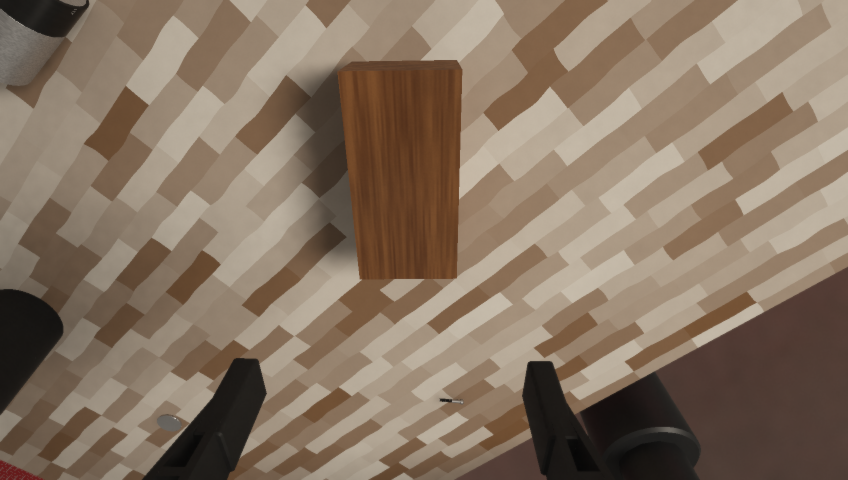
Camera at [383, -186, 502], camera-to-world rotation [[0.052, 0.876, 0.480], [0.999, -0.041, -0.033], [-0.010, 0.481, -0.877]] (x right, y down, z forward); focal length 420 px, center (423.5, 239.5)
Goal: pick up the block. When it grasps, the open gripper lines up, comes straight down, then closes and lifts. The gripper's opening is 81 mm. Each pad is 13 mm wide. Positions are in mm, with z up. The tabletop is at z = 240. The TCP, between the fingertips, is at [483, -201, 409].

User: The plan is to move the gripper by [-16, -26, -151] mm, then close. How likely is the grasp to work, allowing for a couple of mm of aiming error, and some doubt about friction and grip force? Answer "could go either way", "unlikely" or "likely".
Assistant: unlikely

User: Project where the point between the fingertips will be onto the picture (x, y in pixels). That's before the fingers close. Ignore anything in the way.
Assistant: [367, 169]

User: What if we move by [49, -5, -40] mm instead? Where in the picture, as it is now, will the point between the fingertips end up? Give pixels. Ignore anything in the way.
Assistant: [399, 388]

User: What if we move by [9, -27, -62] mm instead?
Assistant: [345, 287]

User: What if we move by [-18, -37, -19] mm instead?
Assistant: [282, 297]

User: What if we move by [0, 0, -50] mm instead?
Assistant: [401, 285]

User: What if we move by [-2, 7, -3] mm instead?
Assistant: [417, 364]

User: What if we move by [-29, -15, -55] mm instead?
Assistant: [359, 218]

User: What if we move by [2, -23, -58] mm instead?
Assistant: [351, 278]
